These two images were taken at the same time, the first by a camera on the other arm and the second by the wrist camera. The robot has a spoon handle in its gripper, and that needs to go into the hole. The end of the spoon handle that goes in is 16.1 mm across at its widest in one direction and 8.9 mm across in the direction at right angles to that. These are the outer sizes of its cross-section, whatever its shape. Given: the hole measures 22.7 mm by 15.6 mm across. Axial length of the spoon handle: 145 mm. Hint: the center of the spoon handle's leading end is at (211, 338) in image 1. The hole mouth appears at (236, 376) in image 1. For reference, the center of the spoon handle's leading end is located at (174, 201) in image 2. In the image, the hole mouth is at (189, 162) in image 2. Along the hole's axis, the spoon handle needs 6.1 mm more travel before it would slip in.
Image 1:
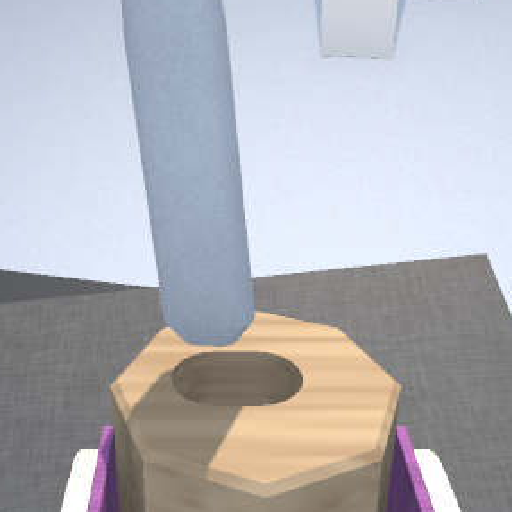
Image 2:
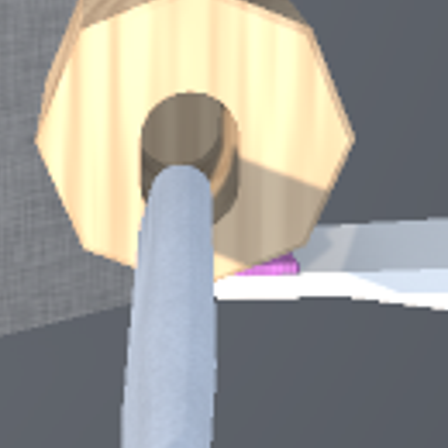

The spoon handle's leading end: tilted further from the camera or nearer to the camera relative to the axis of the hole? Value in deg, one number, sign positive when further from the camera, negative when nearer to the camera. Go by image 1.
-4
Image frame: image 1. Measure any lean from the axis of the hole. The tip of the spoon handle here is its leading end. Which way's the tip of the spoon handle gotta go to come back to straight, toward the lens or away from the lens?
Away
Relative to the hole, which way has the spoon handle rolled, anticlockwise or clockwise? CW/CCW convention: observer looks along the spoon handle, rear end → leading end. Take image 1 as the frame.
clockwise
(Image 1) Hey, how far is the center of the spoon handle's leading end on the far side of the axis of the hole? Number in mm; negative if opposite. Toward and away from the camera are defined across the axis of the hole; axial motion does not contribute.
3
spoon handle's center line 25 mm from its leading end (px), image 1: (195, 201)
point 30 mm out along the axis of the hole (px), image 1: (239, 216)
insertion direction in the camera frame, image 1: [0.00, 0.93, 0.37]
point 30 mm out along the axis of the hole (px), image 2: (204, 227)
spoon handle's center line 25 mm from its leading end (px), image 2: (172, 280)
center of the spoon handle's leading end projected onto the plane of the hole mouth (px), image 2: (172, 189)
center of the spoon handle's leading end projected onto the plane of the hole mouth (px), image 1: (211, 367)
